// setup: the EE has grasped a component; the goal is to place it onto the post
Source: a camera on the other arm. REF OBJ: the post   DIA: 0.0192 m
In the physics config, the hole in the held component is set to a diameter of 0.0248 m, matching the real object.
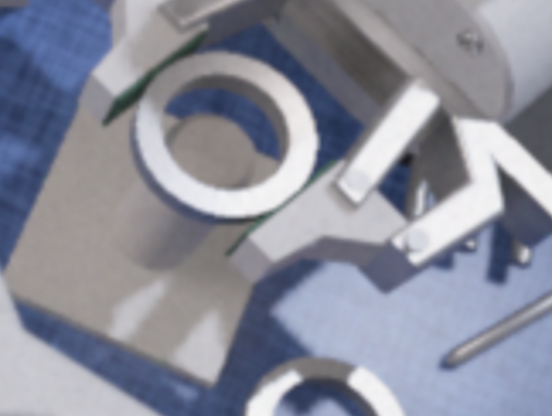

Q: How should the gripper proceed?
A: It's lined up and straight, so slide it straight on.
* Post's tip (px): (211, 153)
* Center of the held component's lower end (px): (216, 145)
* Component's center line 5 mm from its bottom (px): (223, 134)
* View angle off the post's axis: 29°
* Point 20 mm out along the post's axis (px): (242, 111)
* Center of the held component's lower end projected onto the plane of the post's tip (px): (206, 158)
